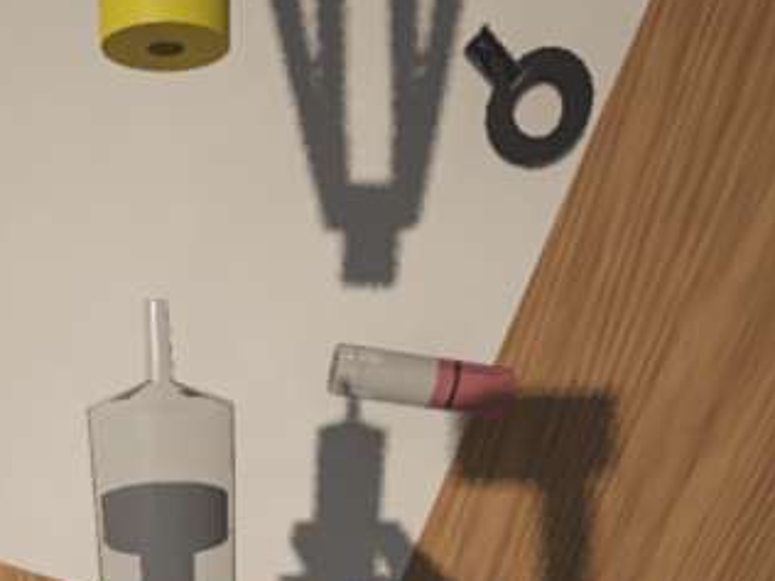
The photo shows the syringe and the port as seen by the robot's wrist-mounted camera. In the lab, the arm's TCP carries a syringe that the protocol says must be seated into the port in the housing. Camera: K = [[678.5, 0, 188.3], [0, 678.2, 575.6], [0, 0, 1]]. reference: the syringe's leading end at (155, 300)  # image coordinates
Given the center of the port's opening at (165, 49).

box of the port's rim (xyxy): [146, 41, 184, 56]
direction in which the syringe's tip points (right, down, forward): [-0.03, -0.94, -0.34]
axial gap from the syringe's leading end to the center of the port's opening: 25.9 mm
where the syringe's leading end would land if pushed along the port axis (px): (148, 48)
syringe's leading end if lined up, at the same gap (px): (171, 300)
